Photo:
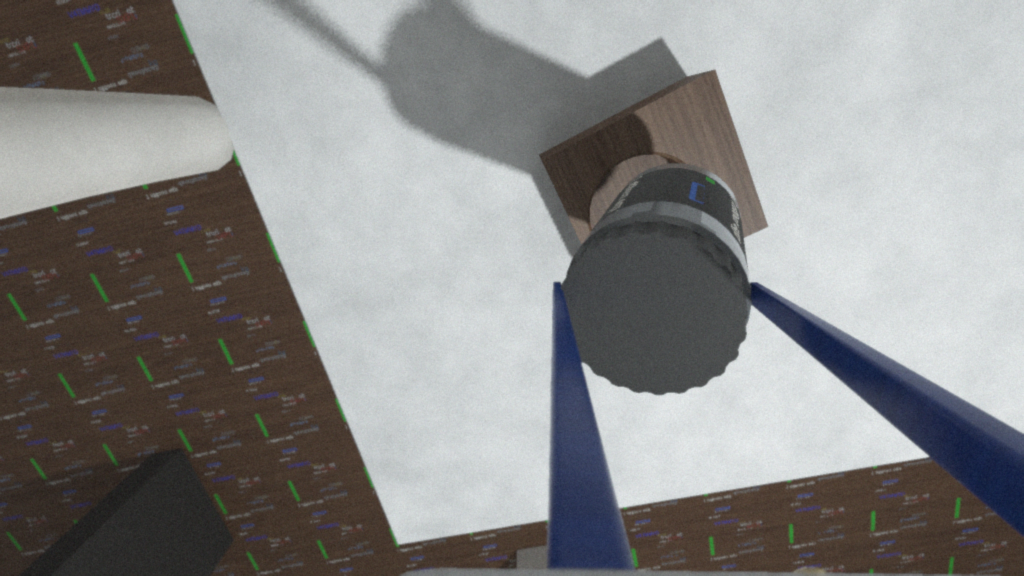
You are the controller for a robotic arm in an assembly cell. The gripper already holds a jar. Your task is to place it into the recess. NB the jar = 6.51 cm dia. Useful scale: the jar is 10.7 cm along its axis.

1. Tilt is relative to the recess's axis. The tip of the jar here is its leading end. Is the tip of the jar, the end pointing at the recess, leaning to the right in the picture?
Yes
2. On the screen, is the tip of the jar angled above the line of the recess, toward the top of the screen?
Yes
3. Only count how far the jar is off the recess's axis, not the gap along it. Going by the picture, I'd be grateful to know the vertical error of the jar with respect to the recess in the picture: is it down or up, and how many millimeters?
Up, 3.0 mm
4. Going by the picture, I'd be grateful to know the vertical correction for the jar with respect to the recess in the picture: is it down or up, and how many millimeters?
Down, 3.0 mm
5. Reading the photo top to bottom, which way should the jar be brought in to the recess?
Toward the bottom
